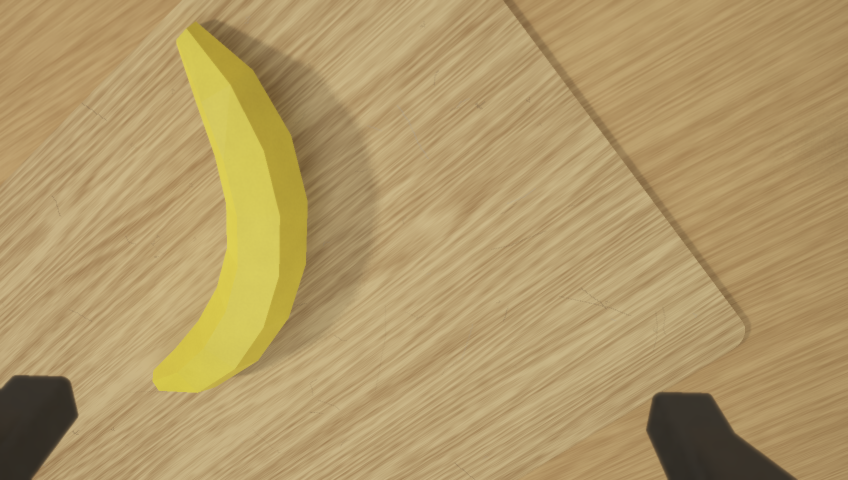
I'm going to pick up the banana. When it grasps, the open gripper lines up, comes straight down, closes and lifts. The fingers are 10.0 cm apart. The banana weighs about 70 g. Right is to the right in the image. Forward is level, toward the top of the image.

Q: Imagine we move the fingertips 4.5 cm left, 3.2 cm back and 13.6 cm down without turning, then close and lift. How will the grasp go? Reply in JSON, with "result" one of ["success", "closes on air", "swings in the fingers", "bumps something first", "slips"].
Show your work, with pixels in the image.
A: Open fingertips: [150, 243] and [411, 250]
Their height above the table: 1.0 cm
Way in: clear.
The fingers overlap it by 1.6 cm from their tips.
Width at the pads: 3.0 cm
Once gripped, the pads press on it about 10° from head-on.
Weight: about 70 g
Center of mass: [242, 249], 0.7 cm horizontally from the middle of where it's gripped
The pads can hold that.
Answer: {"result": "success"}

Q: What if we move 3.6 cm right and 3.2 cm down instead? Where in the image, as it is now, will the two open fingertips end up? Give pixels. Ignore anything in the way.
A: [310, 305] and [767, 317]

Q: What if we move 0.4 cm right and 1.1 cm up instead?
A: [69, 441] and [698, 458]

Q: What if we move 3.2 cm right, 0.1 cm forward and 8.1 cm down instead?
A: [325, 218] and [675, 227]
